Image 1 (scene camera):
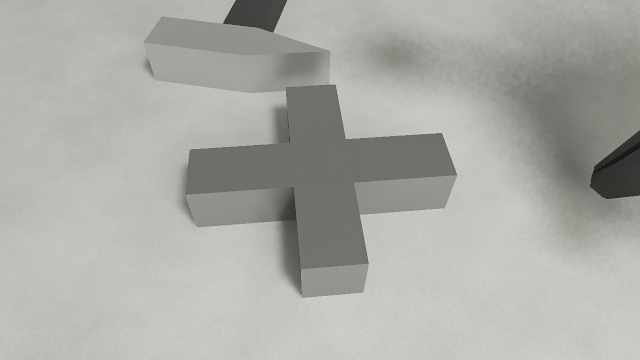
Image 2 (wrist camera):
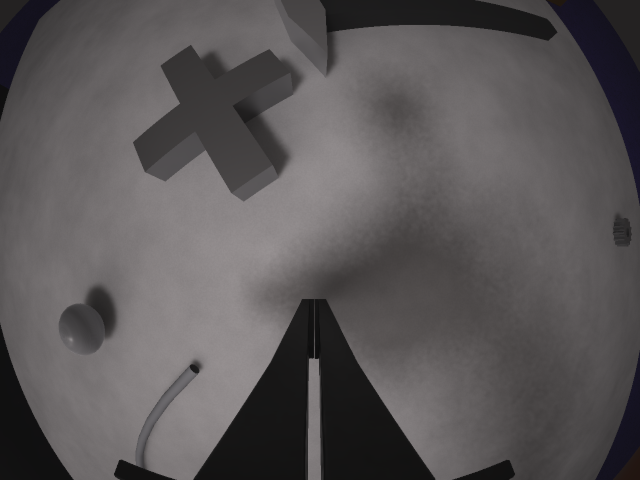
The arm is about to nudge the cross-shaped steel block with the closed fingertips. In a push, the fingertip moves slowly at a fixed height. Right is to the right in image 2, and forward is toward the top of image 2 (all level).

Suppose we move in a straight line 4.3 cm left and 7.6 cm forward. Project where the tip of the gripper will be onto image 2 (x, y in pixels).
[226, 145]

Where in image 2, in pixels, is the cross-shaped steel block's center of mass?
[212, 113]

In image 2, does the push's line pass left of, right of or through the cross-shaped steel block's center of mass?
Through it

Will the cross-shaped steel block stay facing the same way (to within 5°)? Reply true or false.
true
